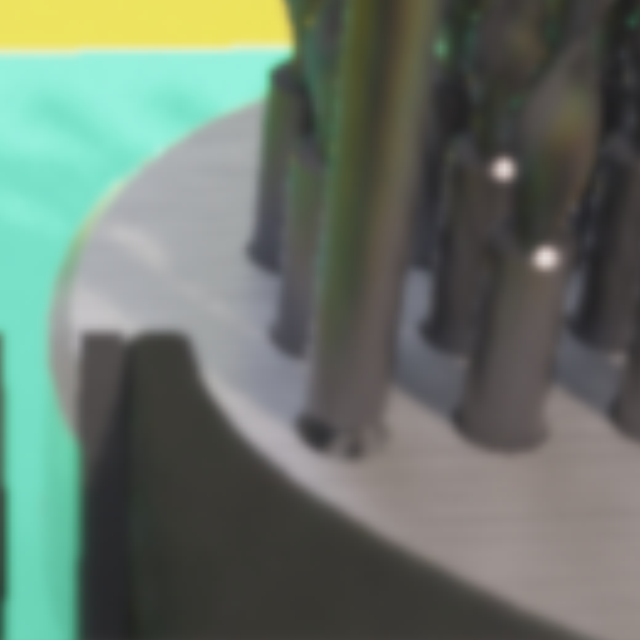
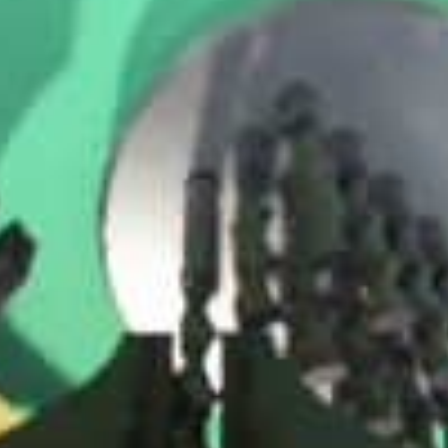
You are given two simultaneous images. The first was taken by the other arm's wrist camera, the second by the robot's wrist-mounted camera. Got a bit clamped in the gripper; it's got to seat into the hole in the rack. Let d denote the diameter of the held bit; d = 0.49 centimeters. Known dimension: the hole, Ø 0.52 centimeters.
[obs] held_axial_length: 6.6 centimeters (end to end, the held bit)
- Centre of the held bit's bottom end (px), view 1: (345, 409)
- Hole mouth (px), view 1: (342, 429)
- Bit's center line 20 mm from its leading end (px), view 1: (383, 102)
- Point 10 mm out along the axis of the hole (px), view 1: (361, 285)
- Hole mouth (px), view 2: (203, 188)
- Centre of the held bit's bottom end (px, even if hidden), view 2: (203, 192)
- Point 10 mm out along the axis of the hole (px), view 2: (202, 216)
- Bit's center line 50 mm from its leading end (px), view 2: (197, 383)
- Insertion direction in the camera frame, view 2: [0.00, -0.52, 0.85]
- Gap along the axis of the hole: 1.4 mm
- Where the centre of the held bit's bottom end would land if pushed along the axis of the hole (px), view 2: (203, 188)
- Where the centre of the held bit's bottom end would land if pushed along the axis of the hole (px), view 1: (342, 429)
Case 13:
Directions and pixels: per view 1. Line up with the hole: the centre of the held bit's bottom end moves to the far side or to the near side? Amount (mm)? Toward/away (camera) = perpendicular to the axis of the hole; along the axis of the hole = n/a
0.0 mm
